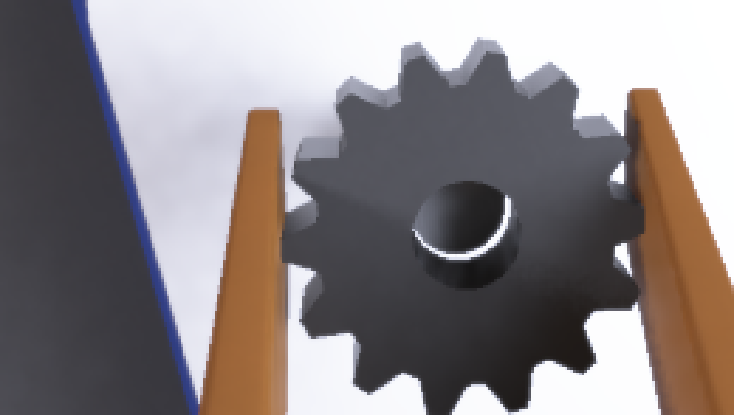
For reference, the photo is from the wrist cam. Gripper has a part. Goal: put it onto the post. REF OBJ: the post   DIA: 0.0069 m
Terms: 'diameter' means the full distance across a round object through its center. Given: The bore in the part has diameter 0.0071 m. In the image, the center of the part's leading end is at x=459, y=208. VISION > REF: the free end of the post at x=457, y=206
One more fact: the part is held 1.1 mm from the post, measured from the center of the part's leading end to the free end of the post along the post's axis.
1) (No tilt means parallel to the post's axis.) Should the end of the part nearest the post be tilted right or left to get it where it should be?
left
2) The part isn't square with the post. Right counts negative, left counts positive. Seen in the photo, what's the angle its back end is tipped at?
4°
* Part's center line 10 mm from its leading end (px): x=466, y=232
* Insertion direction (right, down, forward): [-0.19, 0.03, 0.98]
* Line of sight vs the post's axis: 11 degrees
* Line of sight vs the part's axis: 9 degrees
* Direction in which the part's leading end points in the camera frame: [-0.11, 0.02, 0.99]
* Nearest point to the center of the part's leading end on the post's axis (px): x=459, y=208
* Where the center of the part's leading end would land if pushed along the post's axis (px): x=457, y=205
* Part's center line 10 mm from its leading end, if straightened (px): x=478, y=229
